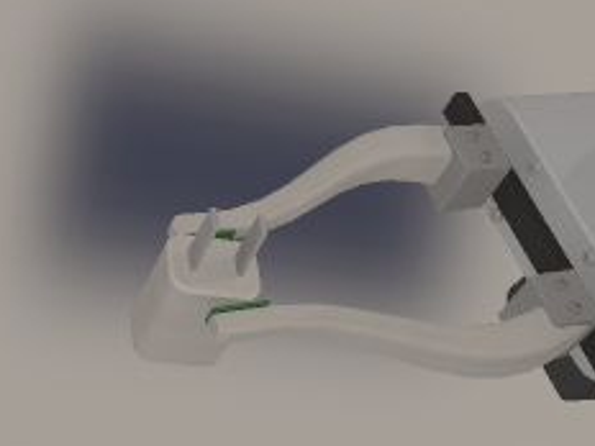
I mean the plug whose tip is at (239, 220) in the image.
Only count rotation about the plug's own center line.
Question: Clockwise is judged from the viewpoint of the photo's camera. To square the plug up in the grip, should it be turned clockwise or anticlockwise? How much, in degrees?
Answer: anticlockwise, 16°
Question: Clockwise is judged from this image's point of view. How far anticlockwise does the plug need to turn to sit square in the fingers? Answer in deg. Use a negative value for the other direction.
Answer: 16
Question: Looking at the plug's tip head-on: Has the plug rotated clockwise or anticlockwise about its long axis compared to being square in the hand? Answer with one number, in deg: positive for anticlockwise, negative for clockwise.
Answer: -16
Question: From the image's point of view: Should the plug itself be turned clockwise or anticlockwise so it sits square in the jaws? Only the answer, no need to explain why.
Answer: anticlockwise
